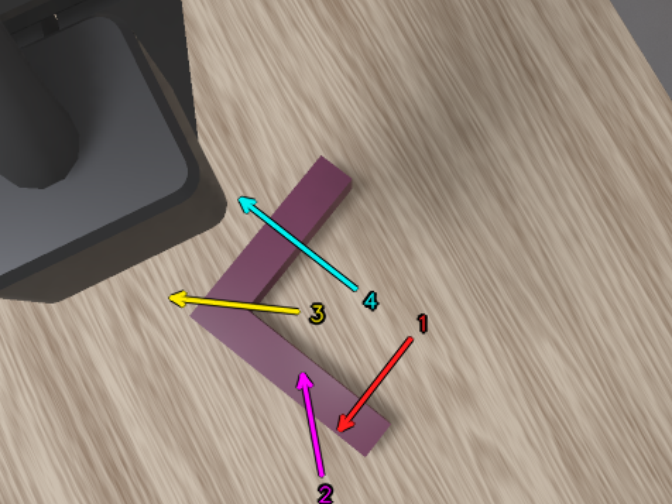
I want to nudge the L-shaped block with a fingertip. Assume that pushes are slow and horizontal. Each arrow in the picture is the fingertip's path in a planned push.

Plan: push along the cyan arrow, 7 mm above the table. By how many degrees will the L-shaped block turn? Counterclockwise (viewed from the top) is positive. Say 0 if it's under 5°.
30

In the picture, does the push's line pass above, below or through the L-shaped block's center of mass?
Above it

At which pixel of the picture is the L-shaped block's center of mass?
(288, 310)

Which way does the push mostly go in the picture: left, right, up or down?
left

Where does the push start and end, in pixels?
From (355, 288) to (241, 199)
